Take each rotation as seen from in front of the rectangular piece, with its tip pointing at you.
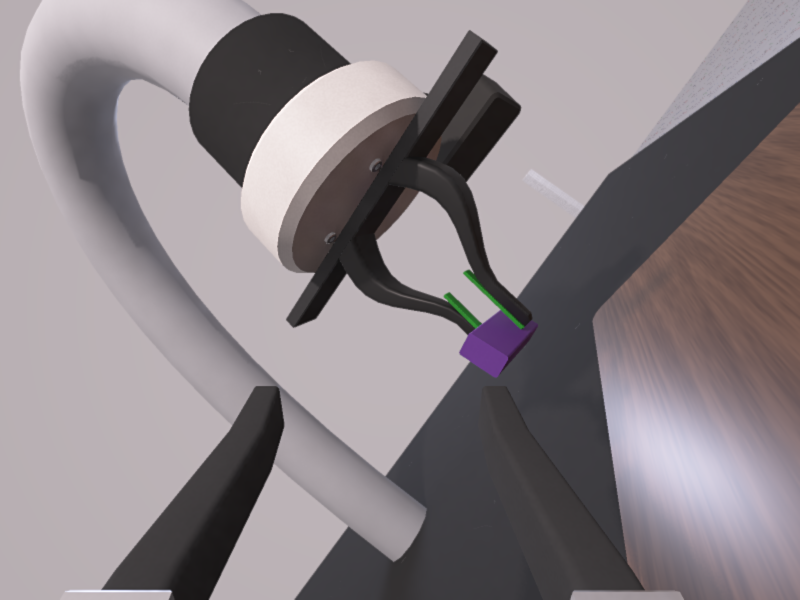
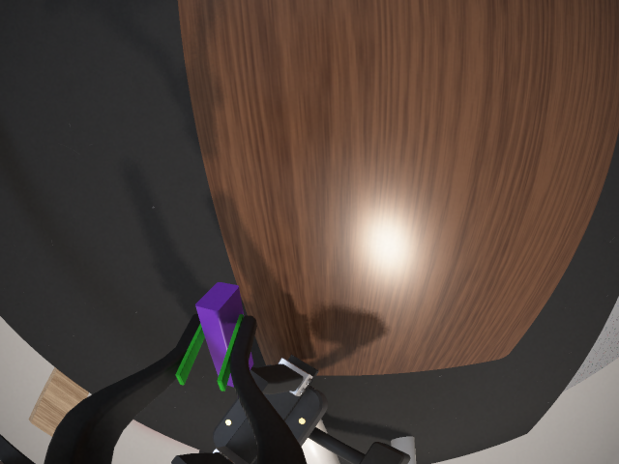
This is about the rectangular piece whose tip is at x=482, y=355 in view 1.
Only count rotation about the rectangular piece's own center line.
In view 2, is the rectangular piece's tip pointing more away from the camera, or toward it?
Away

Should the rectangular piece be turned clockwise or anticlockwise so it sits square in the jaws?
Clockwise
